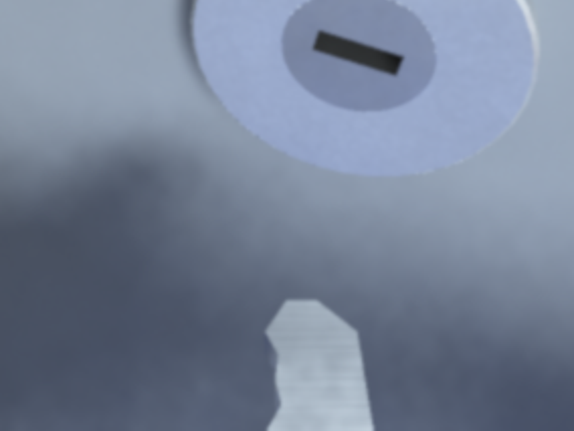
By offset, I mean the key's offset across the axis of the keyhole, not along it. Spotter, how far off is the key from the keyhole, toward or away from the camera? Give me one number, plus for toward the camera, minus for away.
-5.8 mm
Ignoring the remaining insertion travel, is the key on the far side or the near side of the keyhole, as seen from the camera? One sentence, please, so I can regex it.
It is on the far side.
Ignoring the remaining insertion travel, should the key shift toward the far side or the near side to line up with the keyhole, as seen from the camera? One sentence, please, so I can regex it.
It should shift toward the near side.
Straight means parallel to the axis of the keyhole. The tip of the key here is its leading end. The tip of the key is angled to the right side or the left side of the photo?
It is angled to the left side.
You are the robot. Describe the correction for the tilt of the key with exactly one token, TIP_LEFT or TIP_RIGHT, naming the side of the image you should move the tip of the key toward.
TIP_RIGHT
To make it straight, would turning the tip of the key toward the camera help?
Yes
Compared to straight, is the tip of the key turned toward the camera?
No
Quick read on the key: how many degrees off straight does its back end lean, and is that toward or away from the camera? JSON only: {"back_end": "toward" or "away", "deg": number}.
{"back_end": "toward", "deg": 8}
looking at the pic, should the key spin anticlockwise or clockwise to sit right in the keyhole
clockwise
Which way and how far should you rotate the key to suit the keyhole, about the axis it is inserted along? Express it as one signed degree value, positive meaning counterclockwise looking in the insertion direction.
-12°
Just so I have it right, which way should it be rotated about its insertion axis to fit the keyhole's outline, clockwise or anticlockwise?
Clockwise
